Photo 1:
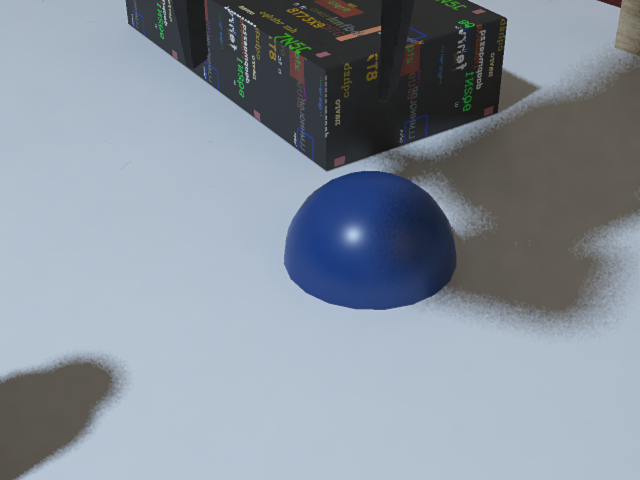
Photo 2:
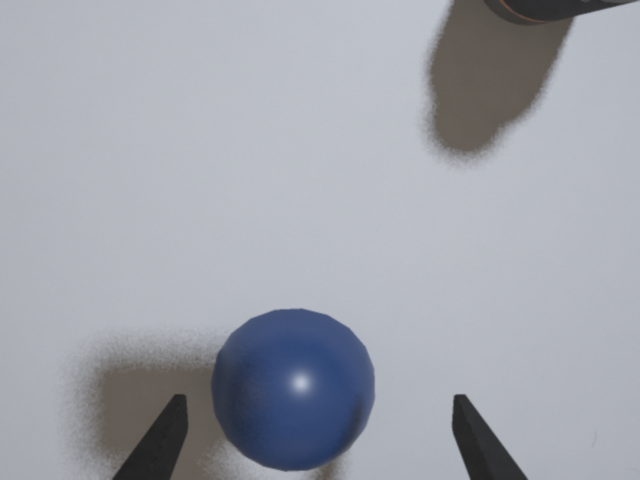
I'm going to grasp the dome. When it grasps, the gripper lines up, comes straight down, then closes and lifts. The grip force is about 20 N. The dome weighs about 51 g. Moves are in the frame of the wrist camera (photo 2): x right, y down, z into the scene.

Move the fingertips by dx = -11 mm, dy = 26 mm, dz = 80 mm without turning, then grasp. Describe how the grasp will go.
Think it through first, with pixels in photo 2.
Open fingertips: (206, 417) and (373, 417)
Their height above the table: 26 mm
Way in: clear.
The fingers overlap it by 8 mm from their tips.
They meet a corner or a slope.
That's too steep for friction to hold.
Answer: It slips out of the fingers as they lift.
